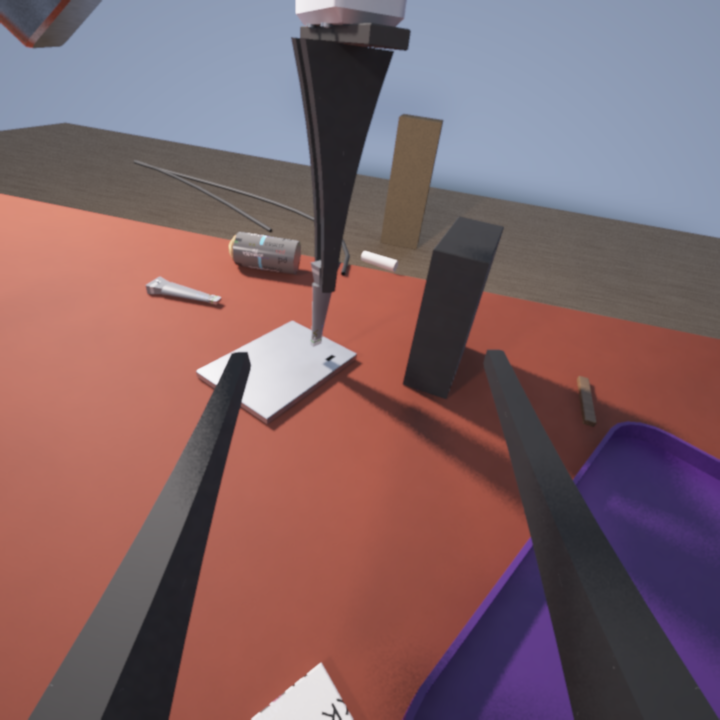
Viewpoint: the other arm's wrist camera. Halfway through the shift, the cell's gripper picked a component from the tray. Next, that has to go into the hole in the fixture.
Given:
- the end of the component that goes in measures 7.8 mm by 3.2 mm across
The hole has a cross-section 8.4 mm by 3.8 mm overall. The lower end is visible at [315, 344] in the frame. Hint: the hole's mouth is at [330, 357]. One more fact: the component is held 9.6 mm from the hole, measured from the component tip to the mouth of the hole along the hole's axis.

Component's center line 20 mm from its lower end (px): [318, 319]
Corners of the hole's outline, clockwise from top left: [324, 359], [331, 354], [336, 356], [328, 361]
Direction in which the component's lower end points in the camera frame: [-0.17, 0.80, 0.57]
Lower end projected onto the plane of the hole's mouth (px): [315, 355]

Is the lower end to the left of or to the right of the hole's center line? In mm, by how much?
11 mm left

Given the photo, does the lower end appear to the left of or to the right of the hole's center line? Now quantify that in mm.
11 mm left

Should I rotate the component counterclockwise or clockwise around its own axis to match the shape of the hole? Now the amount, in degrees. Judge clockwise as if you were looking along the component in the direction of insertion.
Can't tell exactly from this view: probably between 4 degrees counterclockwise and 40 degrees counterclockwise. I'd look again from closer, or from another side.

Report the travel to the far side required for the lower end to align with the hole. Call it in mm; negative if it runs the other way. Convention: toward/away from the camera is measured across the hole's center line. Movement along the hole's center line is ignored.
-2

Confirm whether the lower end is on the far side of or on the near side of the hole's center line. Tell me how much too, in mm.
2 mm to the far side

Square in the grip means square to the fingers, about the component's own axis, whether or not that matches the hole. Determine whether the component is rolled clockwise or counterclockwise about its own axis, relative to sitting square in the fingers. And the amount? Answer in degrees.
Can't tell exactly from this view: somewhere between 14 degrees counterclockwise and 50 degrees counterclockwise. A closer look or another angle would help.

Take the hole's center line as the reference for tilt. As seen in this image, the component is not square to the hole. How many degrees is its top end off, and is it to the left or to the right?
3 degrees, to the right

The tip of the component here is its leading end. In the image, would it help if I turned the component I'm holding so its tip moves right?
Yes
